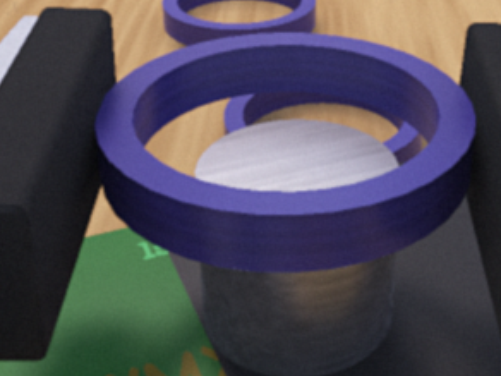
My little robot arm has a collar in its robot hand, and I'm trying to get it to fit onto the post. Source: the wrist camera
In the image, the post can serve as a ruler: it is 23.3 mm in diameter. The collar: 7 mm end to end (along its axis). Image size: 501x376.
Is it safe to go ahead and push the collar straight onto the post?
Yes. It's lined up and straight, so slide it straight on.
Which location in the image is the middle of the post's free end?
(297, 168)
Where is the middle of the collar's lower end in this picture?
(287, 159)
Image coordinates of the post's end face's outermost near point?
(298, 228)
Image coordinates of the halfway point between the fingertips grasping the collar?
(289, 78)
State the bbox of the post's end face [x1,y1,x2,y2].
[195, 119, 398, 228]
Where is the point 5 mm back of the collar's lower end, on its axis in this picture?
(287, 120)
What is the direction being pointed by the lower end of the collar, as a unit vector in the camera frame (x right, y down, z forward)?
[-0.02, 0.91, 0.42]
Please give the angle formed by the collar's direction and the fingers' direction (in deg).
93.8°
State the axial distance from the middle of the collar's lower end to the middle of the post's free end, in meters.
0.001 m
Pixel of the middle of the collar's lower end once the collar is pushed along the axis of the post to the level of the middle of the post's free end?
(287, 167)
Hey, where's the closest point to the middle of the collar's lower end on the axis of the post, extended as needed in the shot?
(297, 160)
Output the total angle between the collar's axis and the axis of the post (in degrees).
0.0°
